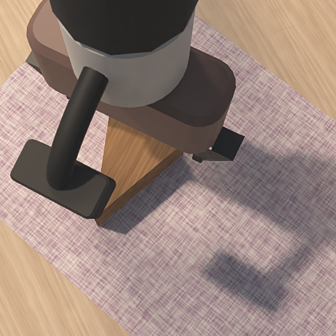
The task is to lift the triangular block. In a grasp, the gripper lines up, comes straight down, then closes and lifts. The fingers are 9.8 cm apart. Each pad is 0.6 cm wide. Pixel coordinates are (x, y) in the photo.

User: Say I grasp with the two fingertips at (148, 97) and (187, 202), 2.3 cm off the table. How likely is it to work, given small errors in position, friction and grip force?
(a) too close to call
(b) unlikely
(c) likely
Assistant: a
